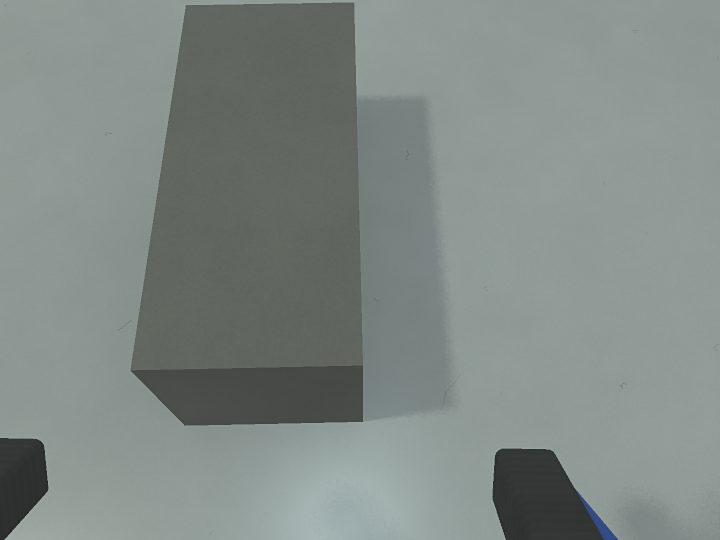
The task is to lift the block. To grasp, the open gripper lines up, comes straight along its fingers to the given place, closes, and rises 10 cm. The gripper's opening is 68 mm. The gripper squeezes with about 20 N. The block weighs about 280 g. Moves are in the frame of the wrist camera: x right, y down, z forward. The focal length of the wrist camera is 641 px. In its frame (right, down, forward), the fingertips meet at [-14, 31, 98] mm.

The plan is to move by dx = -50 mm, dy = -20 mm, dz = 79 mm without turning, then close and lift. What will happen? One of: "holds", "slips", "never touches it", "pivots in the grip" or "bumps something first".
bumps something first

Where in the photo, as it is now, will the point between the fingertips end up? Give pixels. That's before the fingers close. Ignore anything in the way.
[130, 307]

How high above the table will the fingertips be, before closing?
27 mm

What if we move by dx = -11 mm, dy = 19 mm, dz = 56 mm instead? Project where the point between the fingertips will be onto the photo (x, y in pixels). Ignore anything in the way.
[258, 477]

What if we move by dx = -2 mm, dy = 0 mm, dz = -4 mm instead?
[251, 478]

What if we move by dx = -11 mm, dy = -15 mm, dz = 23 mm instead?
[230, 352]

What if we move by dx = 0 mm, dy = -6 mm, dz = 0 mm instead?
[269, 429]

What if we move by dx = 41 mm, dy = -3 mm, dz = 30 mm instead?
[495, 408]

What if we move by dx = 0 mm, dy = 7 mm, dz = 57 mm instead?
[302, 426]

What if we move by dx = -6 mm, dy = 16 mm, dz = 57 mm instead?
[276, 463]
